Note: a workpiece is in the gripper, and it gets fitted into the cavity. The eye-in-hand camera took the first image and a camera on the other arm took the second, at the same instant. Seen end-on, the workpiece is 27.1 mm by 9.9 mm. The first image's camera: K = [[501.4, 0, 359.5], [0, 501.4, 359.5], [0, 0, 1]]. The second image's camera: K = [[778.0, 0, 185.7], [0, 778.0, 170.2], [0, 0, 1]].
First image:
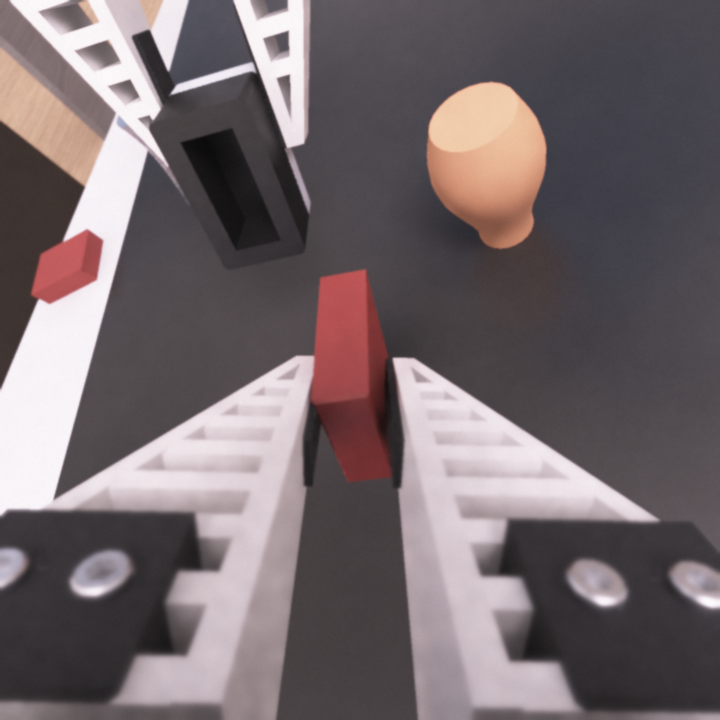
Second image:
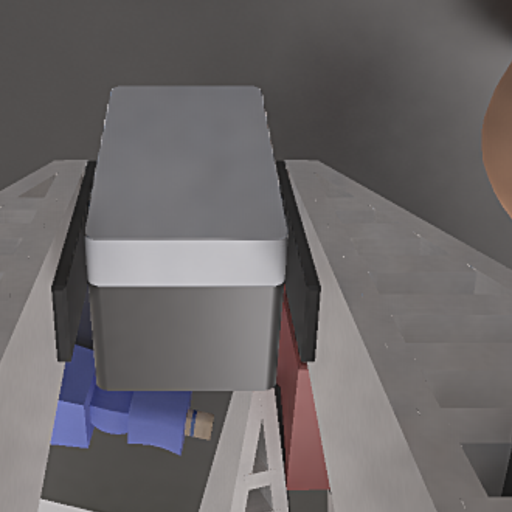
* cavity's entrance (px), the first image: (234, 195)
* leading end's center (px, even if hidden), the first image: (356, 318)
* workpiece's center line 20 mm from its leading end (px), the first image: (356, 384)
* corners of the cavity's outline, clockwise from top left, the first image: (180, 142), (232, 127), (280, 240), (236, 250)
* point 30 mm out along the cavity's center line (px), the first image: (210, 269)
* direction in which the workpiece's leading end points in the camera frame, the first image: [-0.01, -0.73, 0.69]
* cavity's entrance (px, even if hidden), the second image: (186, 288)
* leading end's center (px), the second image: (312, 316)
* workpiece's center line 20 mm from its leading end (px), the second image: (304, 389)
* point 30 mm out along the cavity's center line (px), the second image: (186, 424)
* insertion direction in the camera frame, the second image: [0.00, -0.85, -0.52]
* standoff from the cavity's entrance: 26 mm
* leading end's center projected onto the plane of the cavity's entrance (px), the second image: (325, 202)
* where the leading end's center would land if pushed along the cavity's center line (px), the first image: (356, 252)
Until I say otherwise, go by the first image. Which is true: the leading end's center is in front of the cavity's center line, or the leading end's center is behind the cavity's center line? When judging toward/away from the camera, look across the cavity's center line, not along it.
behind
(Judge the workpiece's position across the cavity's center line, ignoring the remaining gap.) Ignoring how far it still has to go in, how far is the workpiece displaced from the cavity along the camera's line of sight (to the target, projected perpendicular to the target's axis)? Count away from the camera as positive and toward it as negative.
+10 mm
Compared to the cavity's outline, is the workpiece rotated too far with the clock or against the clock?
with
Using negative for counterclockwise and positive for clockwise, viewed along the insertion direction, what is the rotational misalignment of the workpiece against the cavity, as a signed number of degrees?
+2°
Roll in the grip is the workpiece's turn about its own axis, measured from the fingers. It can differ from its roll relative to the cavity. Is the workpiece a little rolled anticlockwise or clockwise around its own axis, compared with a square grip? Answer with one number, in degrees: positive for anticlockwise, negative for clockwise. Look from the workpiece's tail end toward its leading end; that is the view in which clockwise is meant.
13
